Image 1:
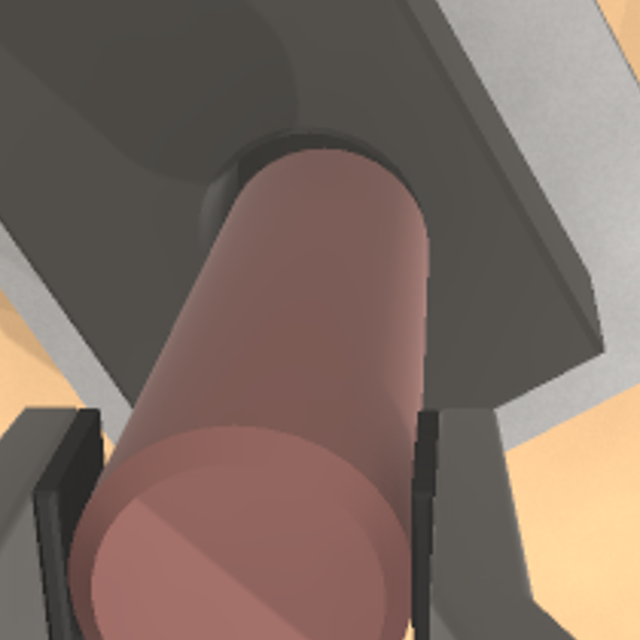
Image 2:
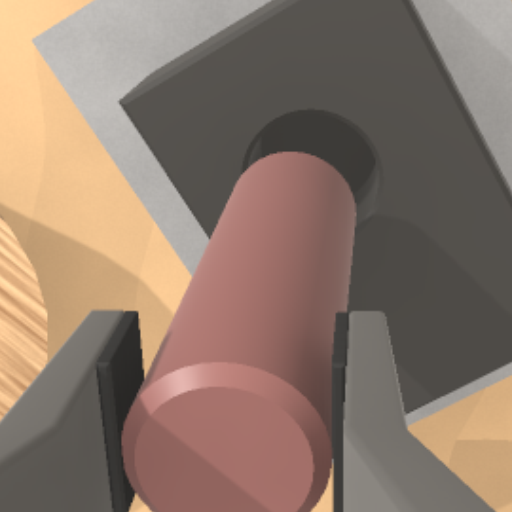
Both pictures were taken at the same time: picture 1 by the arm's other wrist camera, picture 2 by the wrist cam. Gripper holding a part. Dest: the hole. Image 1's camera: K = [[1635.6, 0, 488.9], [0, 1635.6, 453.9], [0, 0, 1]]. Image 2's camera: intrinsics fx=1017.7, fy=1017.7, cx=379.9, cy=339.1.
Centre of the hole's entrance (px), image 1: (312, 239)
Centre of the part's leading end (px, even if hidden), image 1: (328, 245)
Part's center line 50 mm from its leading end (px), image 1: (292, 388)
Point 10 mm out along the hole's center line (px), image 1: (304, 262)
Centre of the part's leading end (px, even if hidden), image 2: (294, 210)
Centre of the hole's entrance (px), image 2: (312, 180)
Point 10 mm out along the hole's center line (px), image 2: (309, 194)
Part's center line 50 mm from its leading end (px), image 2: (265, 314)
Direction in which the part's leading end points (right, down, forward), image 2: [0.01, -0.43, 0.90]
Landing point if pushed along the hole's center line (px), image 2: (297, 193)
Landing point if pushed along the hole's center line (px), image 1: (335, 218)
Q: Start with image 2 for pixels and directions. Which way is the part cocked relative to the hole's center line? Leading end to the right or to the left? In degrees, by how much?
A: Right, 1°
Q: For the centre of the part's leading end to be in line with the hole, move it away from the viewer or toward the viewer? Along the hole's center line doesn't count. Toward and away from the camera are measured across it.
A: Toward
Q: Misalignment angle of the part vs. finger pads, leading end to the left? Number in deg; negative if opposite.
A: -1
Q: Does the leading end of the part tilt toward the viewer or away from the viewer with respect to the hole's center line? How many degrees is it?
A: Toward, 2°
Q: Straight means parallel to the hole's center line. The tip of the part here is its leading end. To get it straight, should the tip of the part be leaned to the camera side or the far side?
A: Lean it 2° to the far side.
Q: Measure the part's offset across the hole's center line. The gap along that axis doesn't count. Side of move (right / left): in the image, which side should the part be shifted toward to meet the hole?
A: Right
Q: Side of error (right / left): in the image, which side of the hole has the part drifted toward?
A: Left
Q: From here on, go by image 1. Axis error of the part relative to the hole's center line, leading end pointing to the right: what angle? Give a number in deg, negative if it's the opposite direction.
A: 0
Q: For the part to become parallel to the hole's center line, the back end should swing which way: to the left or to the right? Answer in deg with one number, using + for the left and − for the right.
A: 0
